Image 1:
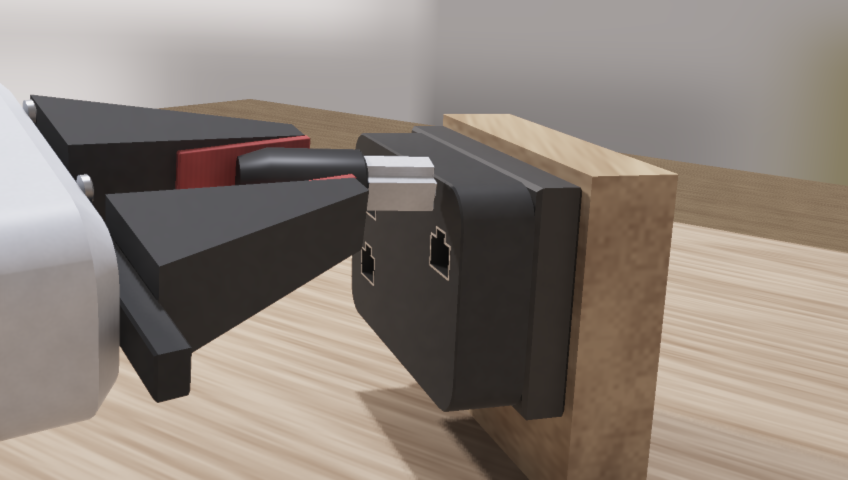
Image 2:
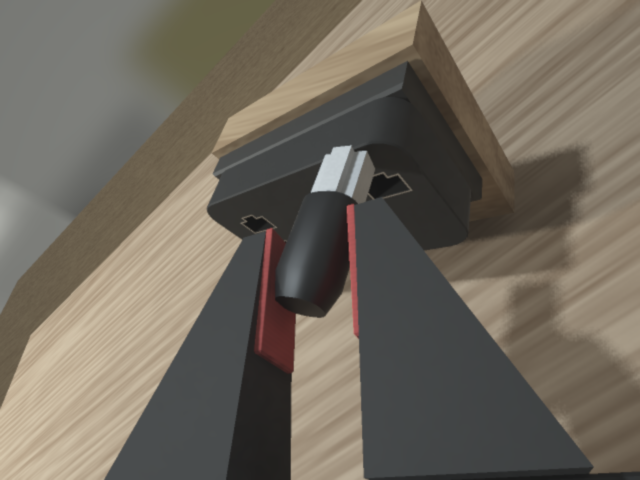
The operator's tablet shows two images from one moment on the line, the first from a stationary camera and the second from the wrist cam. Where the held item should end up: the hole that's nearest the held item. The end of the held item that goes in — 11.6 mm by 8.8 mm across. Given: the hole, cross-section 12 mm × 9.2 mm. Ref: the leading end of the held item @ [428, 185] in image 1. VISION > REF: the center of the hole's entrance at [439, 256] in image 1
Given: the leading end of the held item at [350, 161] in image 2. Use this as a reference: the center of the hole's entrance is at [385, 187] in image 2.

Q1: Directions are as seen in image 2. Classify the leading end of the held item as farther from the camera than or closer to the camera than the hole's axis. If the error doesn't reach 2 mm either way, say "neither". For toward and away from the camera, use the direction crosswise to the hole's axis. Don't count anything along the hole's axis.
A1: Closer
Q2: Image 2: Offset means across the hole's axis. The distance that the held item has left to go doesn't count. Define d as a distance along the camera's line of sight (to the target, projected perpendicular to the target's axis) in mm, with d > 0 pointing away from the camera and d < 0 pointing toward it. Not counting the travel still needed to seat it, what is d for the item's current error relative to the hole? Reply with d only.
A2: -11.9
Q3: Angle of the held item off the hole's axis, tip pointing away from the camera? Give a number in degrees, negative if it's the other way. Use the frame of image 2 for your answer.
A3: -1
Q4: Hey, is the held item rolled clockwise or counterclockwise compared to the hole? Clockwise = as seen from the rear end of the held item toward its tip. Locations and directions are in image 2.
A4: Clockwise
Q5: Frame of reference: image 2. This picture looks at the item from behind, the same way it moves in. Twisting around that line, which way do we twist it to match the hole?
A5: Counterclockwise.
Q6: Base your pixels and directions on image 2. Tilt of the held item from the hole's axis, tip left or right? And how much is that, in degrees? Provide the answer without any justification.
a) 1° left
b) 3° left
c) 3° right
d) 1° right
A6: c
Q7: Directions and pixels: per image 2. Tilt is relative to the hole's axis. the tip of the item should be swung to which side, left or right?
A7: left
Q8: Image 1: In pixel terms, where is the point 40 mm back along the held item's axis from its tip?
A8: [243, 182]
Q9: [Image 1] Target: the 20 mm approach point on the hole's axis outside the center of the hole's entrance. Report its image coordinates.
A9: [352, 260]
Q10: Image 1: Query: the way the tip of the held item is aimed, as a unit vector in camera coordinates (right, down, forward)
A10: [0.96, 0.00, 0.27]
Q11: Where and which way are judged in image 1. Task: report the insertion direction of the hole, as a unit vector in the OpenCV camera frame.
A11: [0.95, -0.04, 0.32]
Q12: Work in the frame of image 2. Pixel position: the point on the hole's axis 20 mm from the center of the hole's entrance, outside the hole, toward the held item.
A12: [373, 247]
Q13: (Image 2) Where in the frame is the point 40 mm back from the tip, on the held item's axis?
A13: [301, 302]
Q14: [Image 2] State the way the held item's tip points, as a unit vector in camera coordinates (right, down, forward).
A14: [0.29, -0.84, 0.45]
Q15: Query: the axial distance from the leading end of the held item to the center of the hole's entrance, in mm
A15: 3.3 mm
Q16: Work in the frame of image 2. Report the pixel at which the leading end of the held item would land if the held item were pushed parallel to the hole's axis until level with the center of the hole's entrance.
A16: [352, 151]
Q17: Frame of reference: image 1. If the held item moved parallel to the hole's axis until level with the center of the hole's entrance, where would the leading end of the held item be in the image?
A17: [443, 184]
